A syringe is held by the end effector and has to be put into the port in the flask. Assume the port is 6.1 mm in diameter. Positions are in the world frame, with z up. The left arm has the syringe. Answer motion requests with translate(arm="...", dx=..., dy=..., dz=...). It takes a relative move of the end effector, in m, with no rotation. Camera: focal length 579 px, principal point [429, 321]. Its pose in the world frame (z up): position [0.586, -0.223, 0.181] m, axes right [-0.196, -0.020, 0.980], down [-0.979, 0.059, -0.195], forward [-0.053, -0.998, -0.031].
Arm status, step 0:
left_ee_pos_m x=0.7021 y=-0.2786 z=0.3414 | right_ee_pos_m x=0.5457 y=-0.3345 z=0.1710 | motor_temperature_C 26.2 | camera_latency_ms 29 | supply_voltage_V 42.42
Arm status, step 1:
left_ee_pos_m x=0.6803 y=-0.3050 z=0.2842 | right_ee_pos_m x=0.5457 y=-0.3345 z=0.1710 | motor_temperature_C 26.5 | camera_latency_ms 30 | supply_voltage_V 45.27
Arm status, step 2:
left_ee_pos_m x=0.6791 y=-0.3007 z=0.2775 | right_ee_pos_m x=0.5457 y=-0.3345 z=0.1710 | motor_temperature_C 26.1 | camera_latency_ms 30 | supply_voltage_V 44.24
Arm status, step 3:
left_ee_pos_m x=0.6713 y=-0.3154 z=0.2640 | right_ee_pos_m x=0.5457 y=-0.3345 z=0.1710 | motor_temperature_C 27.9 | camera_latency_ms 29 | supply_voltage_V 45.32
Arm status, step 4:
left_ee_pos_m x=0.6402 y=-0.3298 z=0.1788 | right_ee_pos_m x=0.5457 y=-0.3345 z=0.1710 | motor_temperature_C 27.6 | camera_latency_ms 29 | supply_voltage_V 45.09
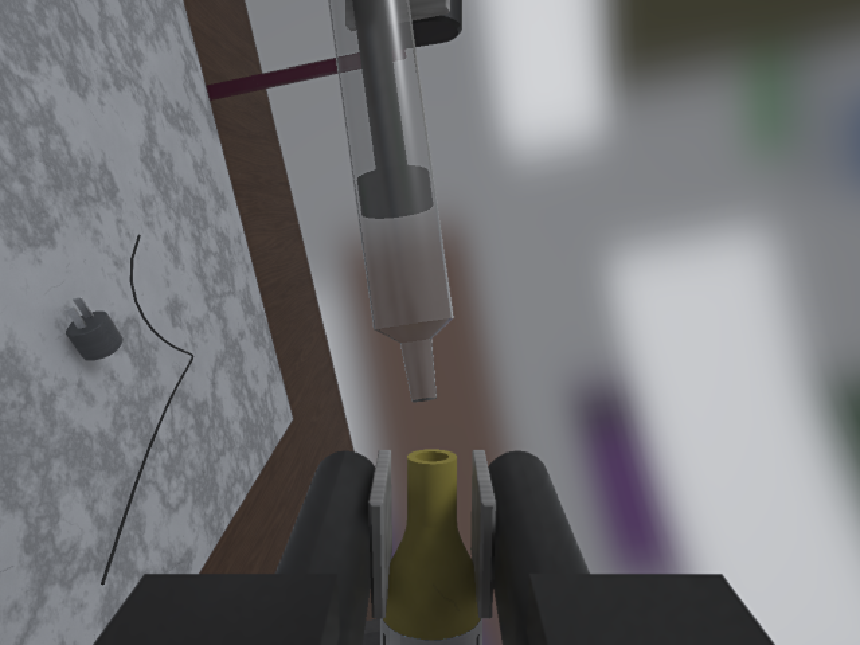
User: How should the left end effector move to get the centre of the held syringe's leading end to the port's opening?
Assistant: translate(arm="left", dx=-0.0112, dy=-0.0036, dz=-0.0009)
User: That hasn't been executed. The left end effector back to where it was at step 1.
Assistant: translate(arm="left", dx=0.0401, dy=0.0248, dz=0.1054)
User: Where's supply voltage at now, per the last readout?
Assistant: 45.09 V
